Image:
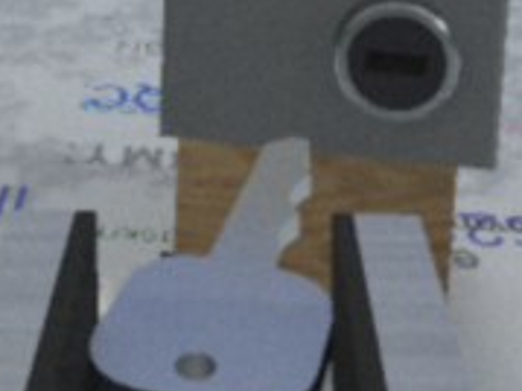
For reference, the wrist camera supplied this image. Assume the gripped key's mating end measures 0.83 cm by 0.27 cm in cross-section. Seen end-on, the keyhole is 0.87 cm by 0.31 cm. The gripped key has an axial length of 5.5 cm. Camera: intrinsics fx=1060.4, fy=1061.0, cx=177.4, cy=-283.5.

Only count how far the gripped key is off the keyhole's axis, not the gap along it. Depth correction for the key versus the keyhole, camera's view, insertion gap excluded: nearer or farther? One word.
nearer
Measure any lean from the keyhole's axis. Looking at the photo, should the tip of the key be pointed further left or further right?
It should be pointed further left.
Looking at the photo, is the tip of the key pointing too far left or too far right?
It's pointing too far right.
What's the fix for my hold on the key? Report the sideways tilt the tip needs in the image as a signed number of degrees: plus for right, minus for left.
-10°
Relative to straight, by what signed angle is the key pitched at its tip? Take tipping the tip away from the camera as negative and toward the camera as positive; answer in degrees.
-3°
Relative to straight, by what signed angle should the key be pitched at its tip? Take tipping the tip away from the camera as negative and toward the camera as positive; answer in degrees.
+3°
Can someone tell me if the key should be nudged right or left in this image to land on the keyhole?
It should be nudged right.
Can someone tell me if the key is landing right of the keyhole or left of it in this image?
It's landing left of it.
